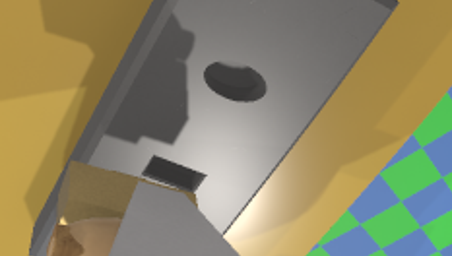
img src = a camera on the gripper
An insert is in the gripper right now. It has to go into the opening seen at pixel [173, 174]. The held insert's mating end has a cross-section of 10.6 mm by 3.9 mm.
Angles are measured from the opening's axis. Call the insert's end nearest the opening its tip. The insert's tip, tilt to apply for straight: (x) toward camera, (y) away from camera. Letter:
x
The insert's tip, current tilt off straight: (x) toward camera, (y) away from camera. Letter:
y
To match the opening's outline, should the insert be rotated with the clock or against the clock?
with
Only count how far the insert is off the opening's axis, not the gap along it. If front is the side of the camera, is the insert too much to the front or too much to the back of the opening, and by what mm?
Too much to the front, 5 mm.
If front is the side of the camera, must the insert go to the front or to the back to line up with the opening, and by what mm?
To the back, 5 mm.
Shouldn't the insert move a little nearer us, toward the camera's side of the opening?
No
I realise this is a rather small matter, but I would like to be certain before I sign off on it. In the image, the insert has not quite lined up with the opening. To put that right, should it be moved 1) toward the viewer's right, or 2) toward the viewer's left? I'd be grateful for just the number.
1
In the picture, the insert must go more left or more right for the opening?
More right
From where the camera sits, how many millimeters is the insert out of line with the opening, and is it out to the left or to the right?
10 mm, to the left
